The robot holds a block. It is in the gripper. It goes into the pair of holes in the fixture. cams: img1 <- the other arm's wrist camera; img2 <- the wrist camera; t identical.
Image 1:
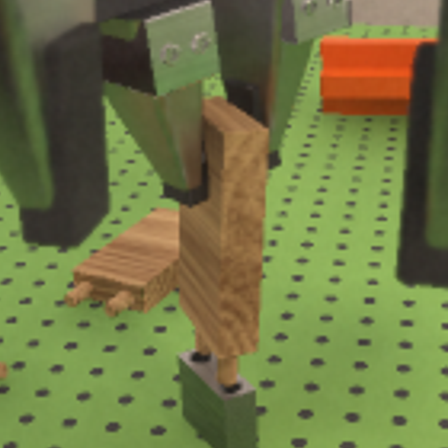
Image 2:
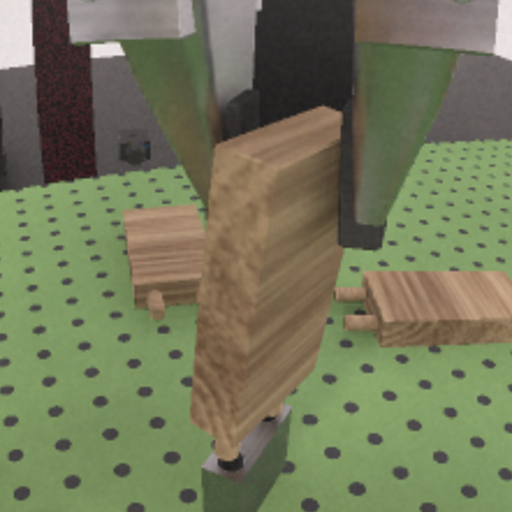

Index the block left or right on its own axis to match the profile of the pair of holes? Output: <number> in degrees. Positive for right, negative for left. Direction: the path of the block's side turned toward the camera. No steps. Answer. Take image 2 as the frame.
+9
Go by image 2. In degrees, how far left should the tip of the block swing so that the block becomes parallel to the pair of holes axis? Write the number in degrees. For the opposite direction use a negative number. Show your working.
Tip at [249, 430]
50 mm back along its center line: [282, 243]
If it were straight, that would be at [258, 236]
The difference has a component of 23.9 px right
At about 5.6 px/mm, that's 23.9 / 5.6 = 4.3 mm
Its upper end leans asin(4.3 / 50) = 5° that way, so its tip points left
Final answer: -5
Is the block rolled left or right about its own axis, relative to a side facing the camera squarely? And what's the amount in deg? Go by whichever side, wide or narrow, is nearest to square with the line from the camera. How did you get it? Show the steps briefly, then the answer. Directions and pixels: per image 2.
Across its tip, its midline runs from [240, 424] to [258, 436]
Square to the camera, that would run from [237, 428] to [260, 432]
So it's rolled about 28° left
Final answer: left, 28°
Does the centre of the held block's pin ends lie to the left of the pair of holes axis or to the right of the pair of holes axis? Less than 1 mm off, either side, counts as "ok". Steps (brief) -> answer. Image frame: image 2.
Tip at [249, 430], pair of holes at [248, 435]
Gap along the axis ≈ 1.9 mm
Pushed straight in, it lands at [249, 436]
Its miss has a component of 0.1 px right
Scale that way ≈ 4.33 px/mm
Offset = 0.1 / 4.33 = 0.0 mm
Final answer: ok
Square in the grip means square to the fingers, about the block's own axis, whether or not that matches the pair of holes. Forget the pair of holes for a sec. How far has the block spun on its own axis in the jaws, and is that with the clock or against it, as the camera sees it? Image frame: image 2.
19 degrees with the clock
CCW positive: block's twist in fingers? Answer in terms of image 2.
-19°
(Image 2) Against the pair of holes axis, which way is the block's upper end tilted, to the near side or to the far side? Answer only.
near side
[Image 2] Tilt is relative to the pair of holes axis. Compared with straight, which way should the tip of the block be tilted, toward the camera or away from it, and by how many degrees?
Toward the camera, 2°
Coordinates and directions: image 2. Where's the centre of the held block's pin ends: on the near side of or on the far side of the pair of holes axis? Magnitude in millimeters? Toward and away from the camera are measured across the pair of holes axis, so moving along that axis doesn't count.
near side, 0.2 mm
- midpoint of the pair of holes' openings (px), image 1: [215, 371]
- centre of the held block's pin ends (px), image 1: [215, 365]
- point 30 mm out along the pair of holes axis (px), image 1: [208, 275]
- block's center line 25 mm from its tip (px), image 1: [217, 283]
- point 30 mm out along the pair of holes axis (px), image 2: [253, 332]
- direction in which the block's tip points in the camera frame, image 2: [-0.16, 0.80, 0.58]
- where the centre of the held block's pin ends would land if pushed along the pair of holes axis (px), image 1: [216, 371]
